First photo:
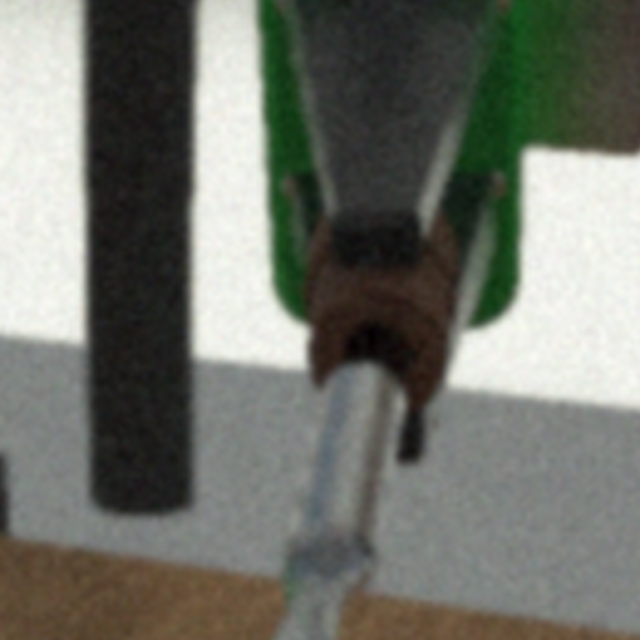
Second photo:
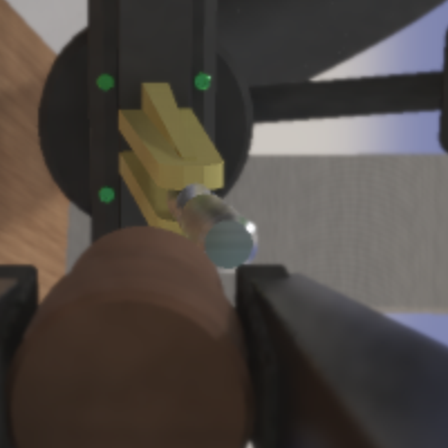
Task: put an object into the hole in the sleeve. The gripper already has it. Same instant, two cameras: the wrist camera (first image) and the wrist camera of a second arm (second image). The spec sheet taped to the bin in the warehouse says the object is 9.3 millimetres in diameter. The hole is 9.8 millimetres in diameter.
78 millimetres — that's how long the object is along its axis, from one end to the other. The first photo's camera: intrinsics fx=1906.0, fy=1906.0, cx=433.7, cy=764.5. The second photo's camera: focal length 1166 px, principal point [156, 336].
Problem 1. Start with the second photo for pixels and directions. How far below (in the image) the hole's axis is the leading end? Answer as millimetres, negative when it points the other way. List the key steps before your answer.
Leading end at [228, 244], hole at [144, 305]
Gap along the axis ≈ 39.1 mm
Pushed straight in, it lands at [239, 309]
Its miss has a component of 3.7 px down in the image
Scale that way ≈ 8.03 px/mm
Offset = 3.7 / 8.03 = 0.5 mm
=> 0.5
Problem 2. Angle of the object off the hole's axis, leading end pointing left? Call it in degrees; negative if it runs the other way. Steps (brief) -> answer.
Leading end at [228, 244]
50 mm back along its center line: [197, 210]
If it were straight, that would be at [220, 192]
The difference has a component of 22.5 px left
At about 5.16 px/mm, that's 22.5 / 5.16 = 4.4 mm
Its tail end leans asin(4.4 / 50) = 5° that way, so its leading end points right
=> -5
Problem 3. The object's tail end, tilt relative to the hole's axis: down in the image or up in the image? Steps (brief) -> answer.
Leading end at [228, 244]
50 mm back along its center line: [197, 210]
If it were straight, that would be at [220, 192]
The difference has a component of 17.9 px down in the image
At about 5.12 px/mm, that's 17.9 / 5.12 = 3.5 mm
Its tail end leans asin(3.5 / 50) = 4° that way, so its leading end points up in the image
=> down
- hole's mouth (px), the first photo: [377, 357]
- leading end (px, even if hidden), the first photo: [363, 396]
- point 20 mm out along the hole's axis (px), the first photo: [373, 419]
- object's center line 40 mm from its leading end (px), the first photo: [323, 593]
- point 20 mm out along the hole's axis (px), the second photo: [149, 268]
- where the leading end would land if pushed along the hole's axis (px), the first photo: [372, 275]
